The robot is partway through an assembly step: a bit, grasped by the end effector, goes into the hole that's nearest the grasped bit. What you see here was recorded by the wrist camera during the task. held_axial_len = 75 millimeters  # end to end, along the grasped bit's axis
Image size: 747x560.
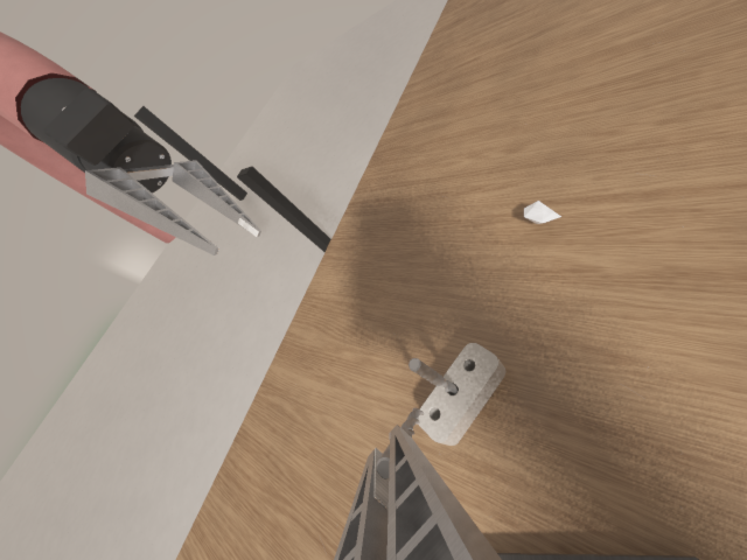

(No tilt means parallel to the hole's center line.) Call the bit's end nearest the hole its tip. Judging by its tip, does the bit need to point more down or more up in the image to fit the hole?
down
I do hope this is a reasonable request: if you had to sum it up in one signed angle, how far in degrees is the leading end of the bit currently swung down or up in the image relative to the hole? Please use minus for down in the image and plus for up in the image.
+15°
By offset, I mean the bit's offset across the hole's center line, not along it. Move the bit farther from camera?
Yes
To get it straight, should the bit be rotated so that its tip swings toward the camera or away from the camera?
Toward the camera
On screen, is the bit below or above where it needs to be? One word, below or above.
below
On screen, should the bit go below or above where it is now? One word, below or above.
above
